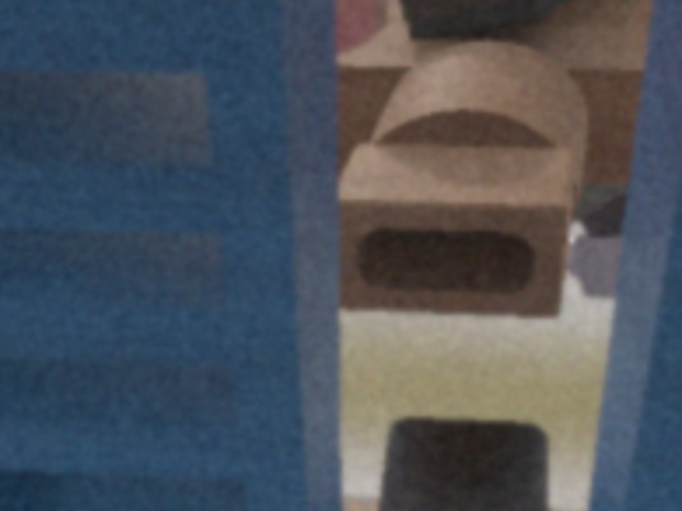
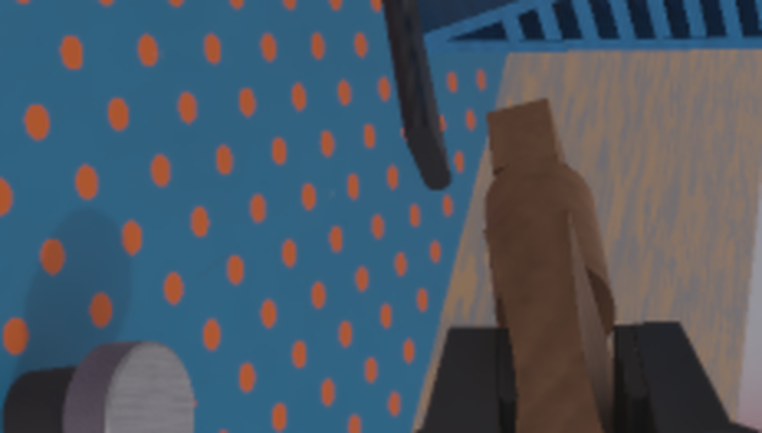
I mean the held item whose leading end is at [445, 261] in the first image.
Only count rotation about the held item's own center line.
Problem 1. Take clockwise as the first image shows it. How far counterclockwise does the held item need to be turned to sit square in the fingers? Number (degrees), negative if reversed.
13.2
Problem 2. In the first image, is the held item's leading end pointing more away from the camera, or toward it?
toward
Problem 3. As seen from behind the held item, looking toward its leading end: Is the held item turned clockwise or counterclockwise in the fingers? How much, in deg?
13.2° counterclockwise
